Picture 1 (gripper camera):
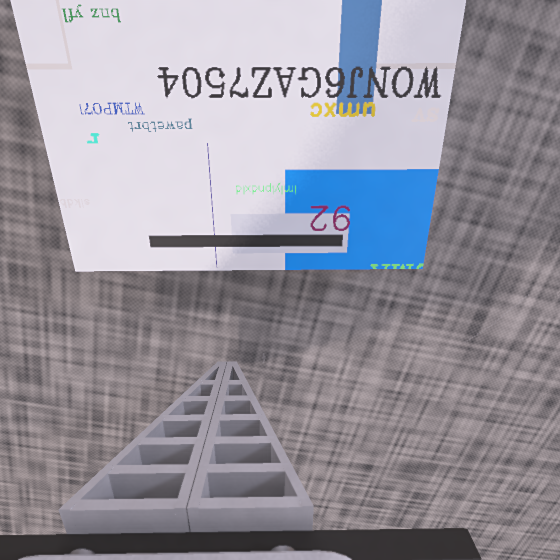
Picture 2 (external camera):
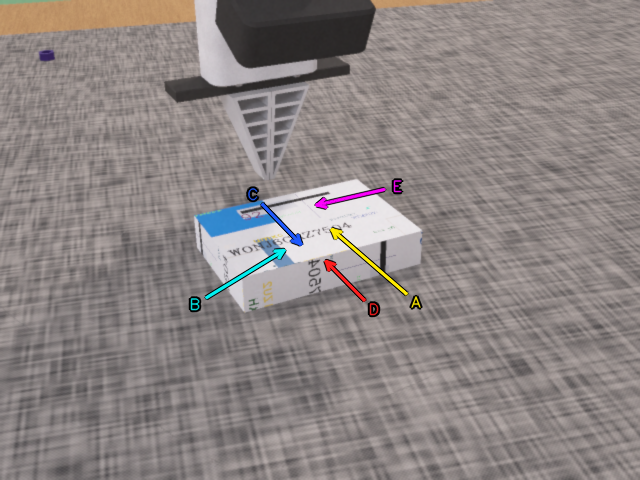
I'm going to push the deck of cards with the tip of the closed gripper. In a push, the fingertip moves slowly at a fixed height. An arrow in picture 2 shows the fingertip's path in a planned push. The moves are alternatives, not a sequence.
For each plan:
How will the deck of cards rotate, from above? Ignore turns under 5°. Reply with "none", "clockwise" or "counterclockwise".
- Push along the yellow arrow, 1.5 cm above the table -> counterclockwise
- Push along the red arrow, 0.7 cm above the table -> none
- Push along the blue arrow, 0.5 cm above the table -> none
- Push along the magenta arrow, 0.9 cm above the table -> counterclockwise
